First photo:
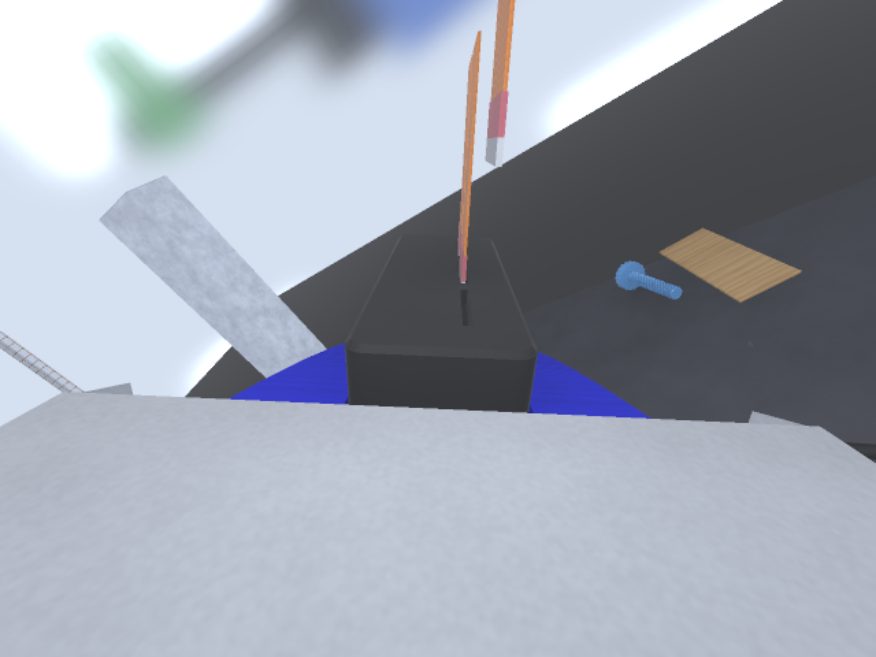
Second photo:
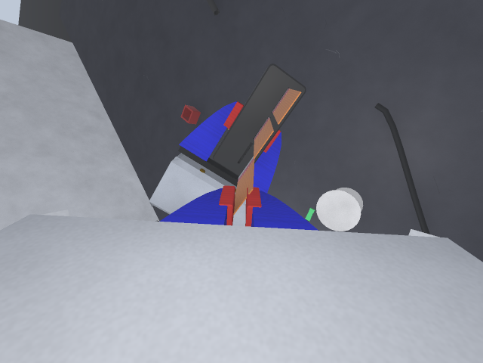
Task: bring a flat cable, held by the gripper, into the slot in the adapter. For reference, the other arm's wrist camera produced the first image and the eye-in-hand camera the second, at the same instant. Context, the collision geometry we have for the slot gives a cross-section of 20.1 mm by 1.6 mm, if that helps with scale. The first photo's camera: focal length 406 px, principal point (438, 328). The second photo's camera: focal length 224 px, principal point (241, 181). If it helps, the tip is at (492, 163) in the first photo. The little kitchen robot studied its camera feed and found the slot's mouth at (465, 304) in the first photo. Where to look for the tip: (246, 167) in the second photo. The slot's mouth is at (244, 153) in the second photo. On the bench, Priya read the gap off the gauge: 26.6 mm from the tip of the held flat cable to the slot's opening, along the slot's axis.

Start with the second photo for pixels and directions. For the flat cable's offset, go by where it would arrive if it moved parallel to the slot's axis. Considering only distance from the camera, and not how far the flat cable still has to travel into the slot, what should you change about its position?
Move it closer to the camera
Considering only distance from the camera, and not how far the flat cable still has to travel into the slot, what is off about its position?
It is too far from the camera
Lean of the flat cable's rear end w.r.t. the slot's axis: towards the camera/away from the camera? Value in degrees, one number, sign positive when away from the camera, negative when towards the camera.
0
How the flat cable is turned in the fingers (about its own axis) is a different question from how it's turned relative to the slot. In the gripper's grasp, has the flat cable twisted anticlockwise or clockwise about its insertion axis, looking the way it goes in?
Clockwise
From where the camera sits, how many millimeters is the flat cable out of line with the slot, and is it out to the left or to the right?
2.7 mm, to the right
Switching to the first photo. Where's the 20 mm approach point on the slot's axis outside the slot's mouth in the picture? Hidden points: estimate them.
(472, 201)
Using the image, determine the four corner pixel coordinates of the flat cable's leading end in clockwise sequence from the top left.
(485, 160), (490, 160), (501, 166), (495, 166)
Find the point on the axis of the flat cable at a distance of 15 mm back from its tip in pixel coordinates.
(500, 61)
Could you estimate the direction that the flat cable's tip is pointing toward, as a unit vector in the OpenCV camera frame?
[-0.03, 0.91, 0.42]
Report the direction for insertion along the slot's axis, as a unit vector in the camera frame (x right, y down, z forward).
[-0.04, 0.90, 0.42]
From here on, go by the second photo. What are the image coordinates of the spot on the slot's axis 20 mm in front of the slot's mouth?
(243, 161)
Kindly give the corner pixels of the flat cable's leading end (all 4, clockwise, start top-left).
(253, 155), (255, 156), (239, 178), (238, 177)
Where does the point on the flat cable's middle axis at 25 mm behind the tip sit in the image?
(244, 181)
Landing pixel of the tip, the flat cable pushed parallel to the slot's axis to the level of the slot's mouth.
(248, 155)
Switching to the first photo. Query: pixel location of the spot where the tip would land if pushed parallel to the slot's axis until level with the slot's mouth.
(480, 305)
